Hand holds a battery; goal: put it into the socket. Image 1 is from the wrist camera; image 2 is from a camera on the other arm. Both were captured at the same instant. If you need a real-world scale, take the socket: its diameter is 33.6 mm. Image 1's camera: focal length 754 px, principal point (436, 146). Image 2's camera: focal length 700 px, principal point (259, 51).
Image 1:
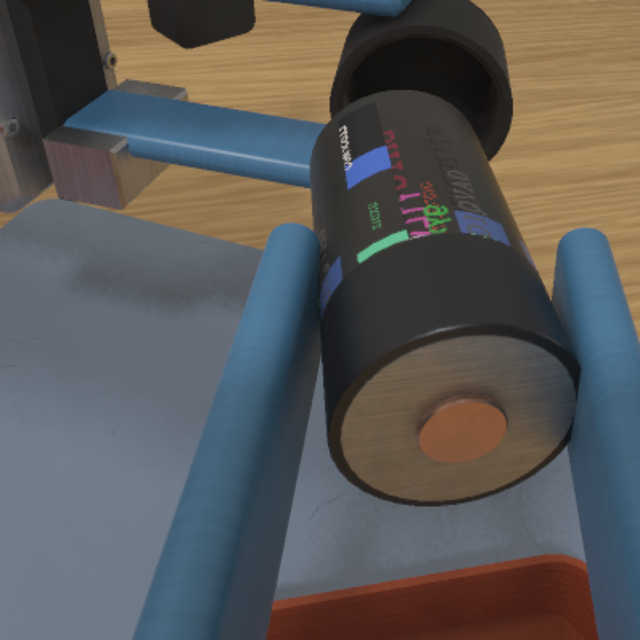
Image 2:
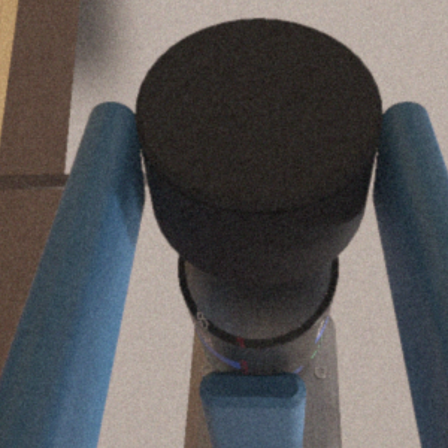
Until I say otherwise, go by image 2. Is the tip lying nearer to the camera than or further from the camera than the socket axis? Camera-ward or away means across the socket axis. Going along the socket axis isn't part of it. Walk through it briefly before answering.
Image 2: tip at (258, 261), socket at (259, 183)
Image 1: tip at (396, 166), socket at (421, 111)
Let g be the gap along the axis, d the offset away from image 2's camera, and s the offset to the right in image 2
s ≈ -0.2 mm
In image 2 it looks 15.7 mm out along the axis: 0.56 g - 0.83 d = 15.7
In image 1 it looks -4.1 mm across the axis (right is positive): 1.0 d - 0.03 s = -4.1
Solving: g = 22.0 mm, d = -4.1 mm
Answer: Nearer
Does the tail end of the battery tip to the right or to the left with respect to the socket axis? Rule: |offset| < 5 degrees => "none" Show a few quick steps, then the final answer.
Tip at (258, 261)
50 mm back along its center line: (260, 320)
If it were straight, that would be at (258, 358)
The difference has a component of 2.4 px to the right
At about 3.87 px/mm, that's 2.4 / 3.87 = 0.6 mm
Its tail end leans asin(0.6 / 50) = 1° that way, so its tip points to the left
Answer: none
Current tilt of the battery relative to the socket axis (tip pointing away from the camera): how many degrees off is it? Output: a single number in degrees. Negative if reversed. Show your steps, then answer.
Tip at (258, 261)
50 mm back along its center line: (260, 320)
If it were straight, that would be at (258, 358)
The difference has a component of 36.6 px further from the camera
At about 3.87 px/mm, that's 36.6 / 3.87 = 9.5 mm
Its tail end leans asin(9.5 / 50) = 11° that way, so its tip points nearer to the camera
Answer: -11
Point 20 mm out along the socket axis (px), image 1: (418, 160)
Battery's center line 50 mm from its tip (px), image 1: (444, 358)
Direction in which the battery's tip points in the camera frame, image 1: [-0.18, -0.50, 0.84]
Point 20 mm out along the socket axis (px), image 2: (259, 238)
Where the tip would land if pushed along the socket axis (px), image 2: (258, 202)
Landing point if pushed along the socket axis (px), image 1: (402, 111)
